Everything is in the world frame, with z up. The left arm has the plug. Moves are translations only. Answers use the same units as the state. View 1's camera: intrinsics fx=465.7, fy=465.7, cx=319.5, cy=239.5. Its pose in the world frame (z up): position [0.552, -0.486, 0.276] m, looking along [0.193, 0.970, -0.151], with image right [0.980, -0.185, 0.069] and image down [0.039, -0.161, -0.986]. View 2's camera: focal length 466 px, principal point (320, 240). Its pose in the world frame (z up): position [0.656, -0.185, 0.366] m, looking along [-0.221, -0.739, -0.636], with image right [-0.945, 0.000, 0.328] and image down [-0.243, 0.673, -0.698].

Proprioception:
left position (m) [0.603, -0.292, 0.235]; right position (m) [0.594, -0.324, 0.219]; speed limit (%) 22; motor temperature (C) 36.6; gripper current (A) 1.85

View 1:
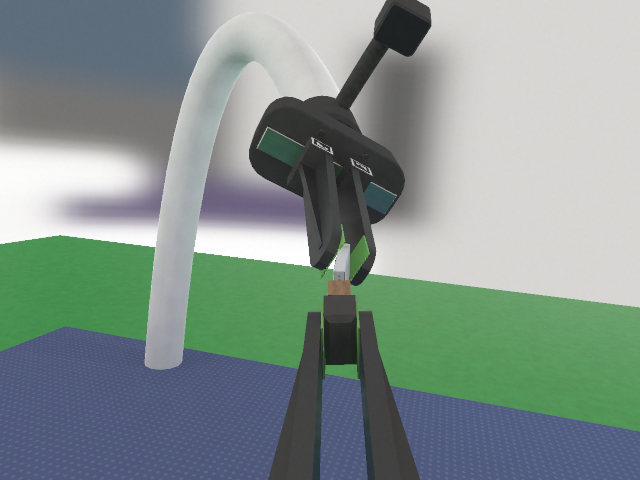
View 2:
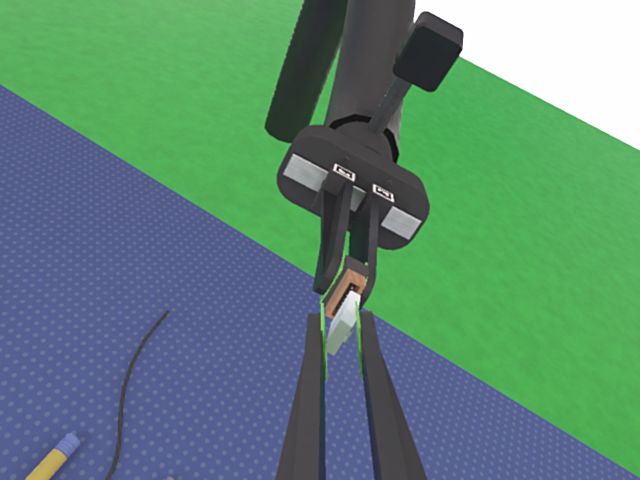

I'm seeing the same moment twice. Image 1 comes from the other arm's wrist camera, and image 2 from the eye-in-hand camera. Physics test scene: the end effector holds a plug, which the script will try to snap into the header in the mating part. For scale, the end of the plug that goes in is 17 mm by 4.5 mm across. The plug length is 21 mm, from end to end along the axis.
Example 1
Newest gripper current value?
1.85 A
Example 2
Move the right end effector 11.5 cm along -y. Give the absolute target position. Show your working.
Now at [0.594, -0.324, 0.219]
Move by [0.000, -0.115, 0.000]
x: 0.594 + 0.000 = 0.594
y: -0.324 - 0.115 = -0.439
z: 0.219 + 0.000 = 0.219
=> [0.594, -0.439, 0.219]
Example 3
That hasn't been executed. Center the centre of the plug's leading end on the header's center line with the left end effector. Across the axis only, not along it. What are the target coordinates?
[0.603, -0.292, 0.235]
